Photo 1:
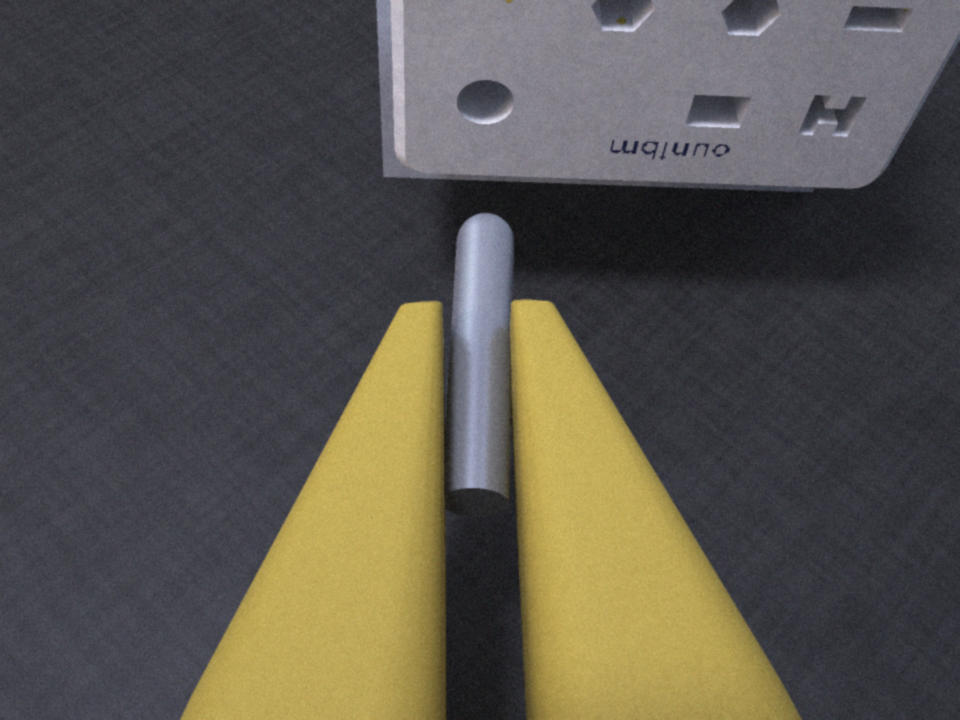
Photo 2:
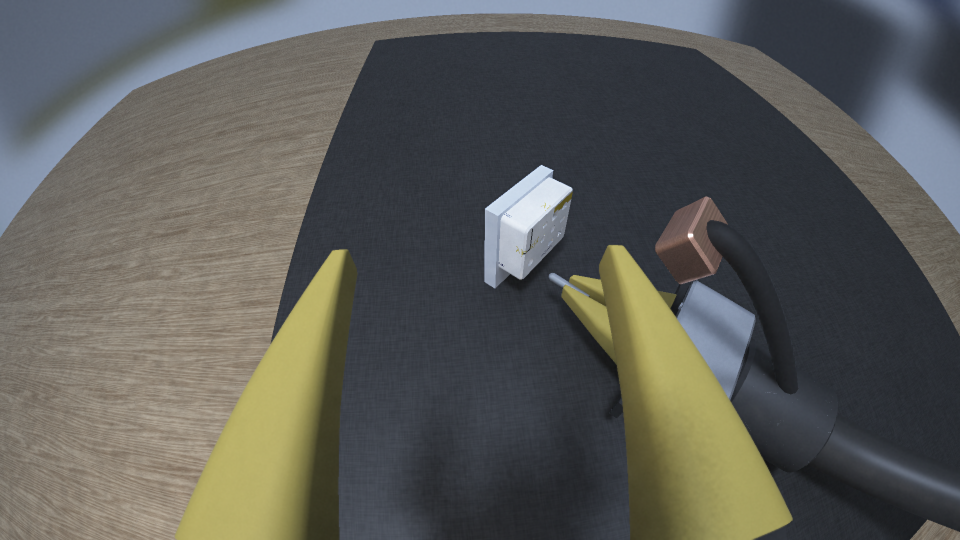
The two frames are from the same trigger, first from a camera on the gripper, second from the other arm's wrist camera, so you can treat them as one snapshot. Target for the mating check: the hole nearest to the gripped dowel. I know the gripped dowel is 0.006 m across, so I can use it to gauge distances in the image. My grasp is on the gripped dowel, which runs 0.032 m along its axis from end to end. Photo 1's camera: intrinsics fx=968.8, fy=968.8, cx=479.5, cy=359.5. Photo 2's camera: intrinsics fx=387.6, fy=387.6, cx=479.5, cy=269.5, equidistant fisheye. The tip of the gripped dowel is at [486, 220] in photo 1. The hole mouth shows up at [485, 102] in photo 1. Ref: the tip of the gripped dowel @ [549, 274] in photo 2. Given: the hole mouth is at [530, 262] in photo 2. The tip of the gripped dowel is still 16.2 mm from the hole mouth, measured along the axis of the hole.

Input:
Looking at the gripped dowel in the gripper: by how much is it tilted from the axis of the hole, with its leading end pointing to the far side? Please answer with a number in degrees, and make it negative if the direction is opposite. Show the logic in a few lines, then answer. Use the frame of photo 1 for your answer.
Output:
Leading end at [486, 220]
30 mm back along its center line: [475, 478]
If it were straight, that would be at [488, 479]
The difference has a component of 0.7 px to the near side
At about 5.03 px/mm, that's 0.7 / 5.03 = 0.1 mm
Its rear end leans asin(0.1 / 30) = 0° that way
Answer: 0
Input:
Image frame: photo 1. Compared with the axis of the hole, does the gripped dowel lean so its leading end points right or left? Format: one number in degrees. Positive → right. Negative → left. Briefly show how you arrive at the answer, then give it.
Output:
Leading end at [486, 220]
30 mm back along its center line: [475, 478]
If it were straight, that would be at [488, 479]
The difference has a component of 13.0 px left
At about 11.34 px/mm, that's 13.0 / 11.34 = 1.1 mm
Its rear end leans asin(1.1 / 30) = 2° that way, so its leading end points right
Answer: 2
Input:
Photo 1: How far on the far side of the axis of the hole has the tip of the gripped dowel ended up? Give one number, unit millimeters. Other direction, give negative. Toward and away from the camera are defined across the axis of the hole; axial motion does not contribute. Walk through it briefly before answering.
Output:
Photo 1: leading end at [486, 220], hole at [485, 102]
Photo 2: leading end at [549, 274], hole at [530, 262]
Let g be the gap along the axis, d the offset away from photo 1's camera, and s the offset to the right in photo 1
s ≈ 0.0 mm
In photo 1 it looks 12.0 mm out along the axis: 0.67 g + 0.74 d = 12.0
In photo 2 it looks 15.8 mm out along the axis: 0.95 g + 0.27 d + 0.18 s = 15.8
Solving: g = 16.2 mm, d = 1.6 mm
Answer: 1.6
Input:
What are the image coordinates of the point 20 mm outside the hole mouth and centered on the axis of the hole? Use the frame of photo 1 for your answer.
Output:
[486, 238]
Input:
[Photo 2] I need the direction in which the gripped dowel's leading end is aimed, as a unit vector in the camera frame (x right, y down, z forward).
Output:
[-0.74, -0.51, 0.44]
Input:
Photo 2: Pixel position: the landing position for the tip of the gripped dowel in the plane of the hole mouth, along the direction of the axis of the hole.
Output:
[530, 263]
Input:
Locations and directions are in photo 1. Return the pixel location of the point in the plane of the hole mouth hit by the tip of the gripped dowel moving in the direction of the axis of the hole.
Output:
[485, 113]
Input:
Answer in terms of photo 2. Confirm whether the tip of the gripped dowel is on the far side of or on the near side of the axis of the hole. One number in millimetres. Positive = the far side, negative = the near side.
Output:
1.3
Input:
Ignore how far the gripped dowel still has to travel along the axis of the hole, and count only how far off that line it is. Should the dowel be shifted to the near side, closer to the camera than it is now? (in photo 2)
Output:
Yes
